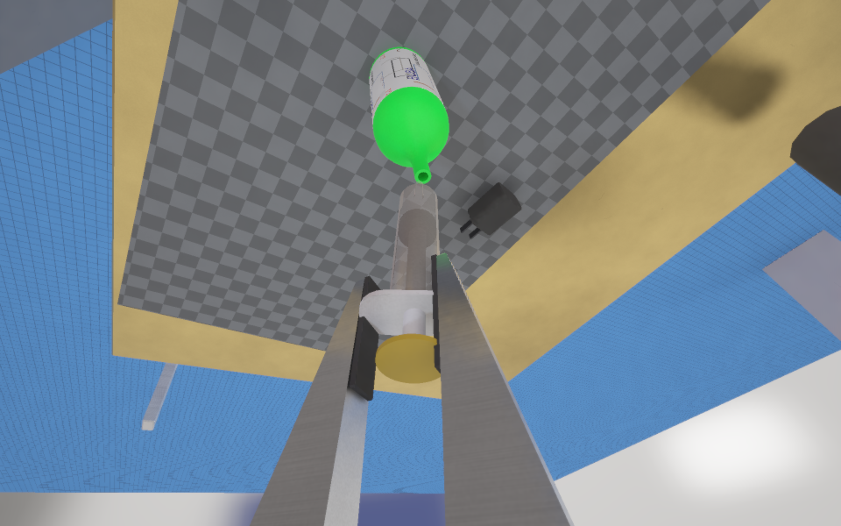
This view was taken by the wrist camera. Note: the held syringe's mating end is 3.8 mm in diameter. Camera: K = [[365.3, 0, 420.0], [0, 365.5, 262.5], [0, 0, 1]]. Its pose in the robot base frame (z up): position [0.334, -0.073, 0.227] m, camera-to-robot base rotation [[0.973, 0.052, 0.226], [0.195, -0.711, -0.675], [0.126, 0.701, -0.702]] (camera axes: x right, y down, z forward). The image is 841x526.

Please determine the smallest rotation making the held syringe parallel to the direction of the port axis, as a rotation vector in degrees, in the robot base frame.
[3, 9, 0]
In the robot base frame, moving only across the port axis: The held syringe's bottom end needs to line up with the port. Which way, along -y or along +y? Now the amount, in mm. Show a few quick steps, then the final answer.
Move right ≈ 2.4 mm, along [0.92, 0.39, 0.00]
Move to the far side ≈ 1.7 mm, along [0.39, -0.92, 0.00]
y: 2.4 × 0.39 + 1.7 × -0.92 = -0.6 mm
Answer: -y, 0.6 mm
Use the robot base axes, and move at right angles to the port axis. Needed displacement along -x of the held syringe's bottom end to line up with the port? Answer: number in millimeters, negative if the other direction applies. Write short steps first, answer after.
Move right ≈ 2.4 mm, along [0.92, 0.39, 0.00]
Move to the far side ≈ 1.7 mm, along [0.39, -0.92, 0.00]
x: 2.4 × 0.92 + 1.7 × 0.39 = 2.9 mm
Answer: -2.9
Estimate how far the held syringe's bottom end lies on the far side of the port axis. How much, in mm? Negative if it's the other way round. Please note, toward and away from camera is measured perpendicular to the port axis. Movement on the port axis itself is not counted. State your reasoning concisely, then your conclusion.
Leading end at [419, 184], port at [423, 176]
Gap along the axis ≈ 7.6 mm
Pushed straight in, it lands at [417, 174]
Its miss has a component of 3.3 px to the near side
Scale that way ≈ 1.94 px/mm
Offset = 3.3 / 1.94 = 1.7 mm
Answer: -1.7
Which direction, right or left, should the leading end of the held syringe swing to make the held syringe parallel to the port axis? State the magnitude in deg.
left, 7°
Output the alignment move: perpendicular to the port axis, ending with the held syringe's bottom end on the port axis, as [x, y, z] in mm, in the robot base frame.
[2.9, -0.7, 0.0]
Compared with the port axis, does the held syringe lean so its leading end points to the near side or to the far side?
far side
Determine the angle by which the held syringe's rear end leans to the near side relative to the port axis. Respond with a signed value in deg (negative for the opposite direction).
7
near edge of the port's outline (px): [422, 172]
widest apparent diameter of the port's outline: 11 px
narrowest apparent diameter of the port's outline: 9 px
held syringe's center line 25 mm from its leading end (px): [418, 215]
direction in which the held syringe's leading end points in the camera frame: [0.01, -0.64, 0.77]
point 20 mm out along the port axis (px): [429, 202]
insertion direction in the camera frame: [-0.13, -0.70, 0.70]
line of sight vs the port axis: 33°
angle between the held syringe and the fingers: 5°
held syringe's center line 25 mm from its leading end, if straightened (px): [427, 219]
